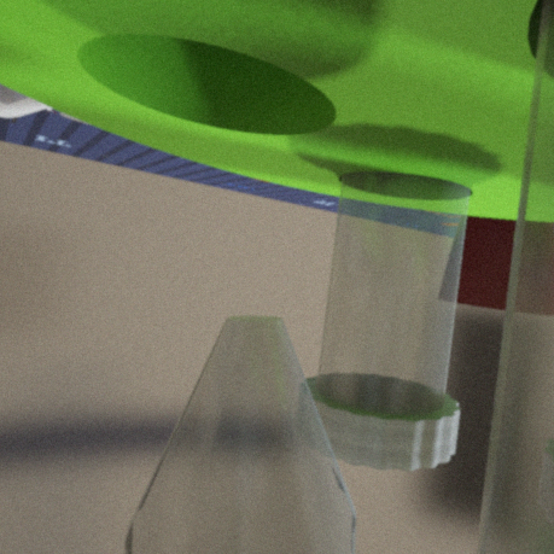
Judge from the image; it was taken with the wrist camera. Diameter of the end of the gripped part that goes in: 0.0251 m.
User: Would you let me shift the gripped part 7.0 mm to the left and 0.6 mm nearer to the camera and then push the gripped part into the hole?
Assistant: Not yet. Tilt the gripped part's back end 4.8° to the left, pivoting on its leading end. Then make that move, and push it straight in.
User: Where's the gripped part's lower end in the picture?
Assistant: [254, 318]
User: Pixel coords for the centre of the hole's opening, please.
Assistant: [217, 97]
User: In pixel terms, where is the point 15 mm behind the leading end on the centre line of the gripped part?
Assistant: [250, 448]
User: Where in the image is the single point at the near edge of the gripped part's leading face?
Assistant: [256, 321]
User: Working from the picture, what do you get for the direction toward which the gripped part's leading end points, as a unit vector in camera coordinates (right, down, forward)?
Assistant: [0.03, -1.00, 0.01]
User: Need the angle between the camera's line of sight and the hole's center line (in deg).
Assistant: 72.5
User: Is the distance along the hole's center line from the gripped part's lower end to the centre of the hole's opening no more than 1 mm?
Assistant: no
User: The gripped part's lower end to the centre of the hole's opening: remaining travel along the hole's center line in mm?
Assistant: 24.1 mm
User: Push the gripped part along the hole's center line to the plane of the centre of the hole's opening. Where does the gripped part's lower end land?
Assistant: [280, 112]
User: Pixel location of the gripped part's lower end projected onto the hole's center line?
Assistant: [190, 313]
